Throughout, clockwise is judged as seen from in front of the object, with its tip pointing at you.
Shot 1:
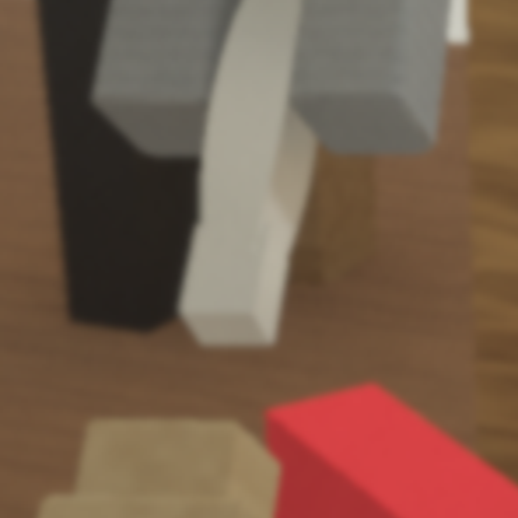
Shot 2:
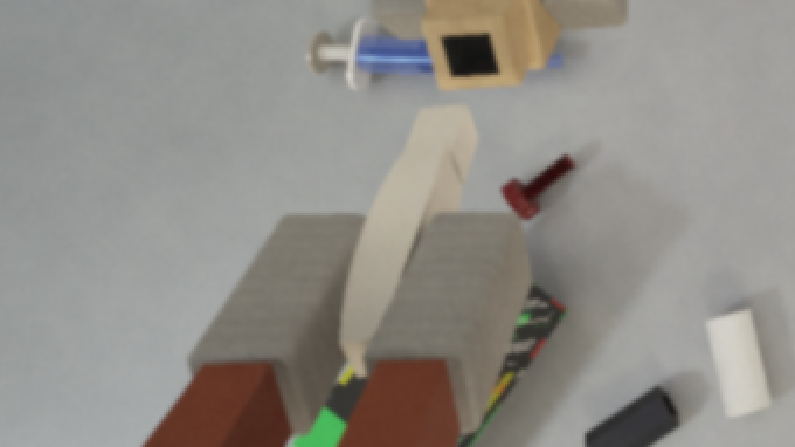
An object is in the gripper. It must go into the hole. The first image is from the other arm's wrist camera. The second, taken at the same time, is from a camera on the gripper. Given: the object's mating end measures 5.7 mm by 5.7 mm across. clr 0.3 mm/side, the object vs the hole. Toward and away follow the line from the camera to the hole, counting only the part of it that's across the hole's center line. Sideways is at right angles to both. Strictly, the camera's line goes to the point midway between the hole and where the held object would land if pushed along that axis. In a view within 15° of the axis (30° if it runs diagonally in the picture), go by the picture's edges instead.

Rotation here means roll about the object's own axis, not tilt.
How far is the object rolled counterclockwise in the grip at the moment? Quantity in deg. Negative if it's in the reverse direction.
-4
